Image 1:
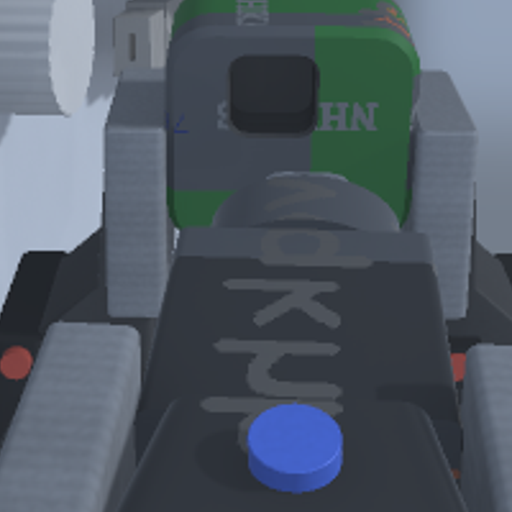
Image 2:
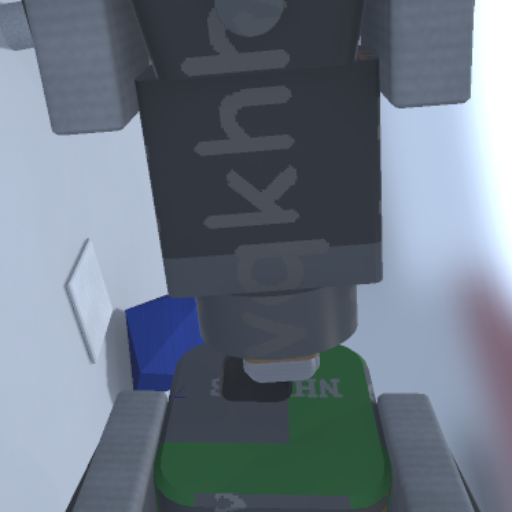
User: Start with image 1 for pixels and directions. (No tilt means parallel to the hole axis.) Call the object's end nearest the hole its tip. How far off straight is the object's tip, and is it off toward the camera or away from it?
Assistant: 2°, away from the camera
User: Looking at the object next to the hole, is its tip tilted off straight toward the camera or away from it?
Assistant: Its tip is tilted off away from the camera.
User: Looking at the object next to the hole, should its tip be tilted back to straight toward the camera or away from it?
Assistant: Its tip should be tilted back toward the camera.
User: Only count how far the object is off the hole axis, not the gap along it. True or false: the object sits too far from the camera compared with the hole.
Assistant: True
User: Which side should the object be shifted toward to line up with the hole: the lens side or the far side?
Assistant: the lens side
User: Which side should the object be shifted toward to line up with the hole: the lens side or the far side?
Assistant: the lens side
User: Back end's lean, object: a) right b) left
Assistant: b
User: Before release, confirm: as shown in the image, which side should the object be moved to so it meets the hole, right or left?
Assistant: Left
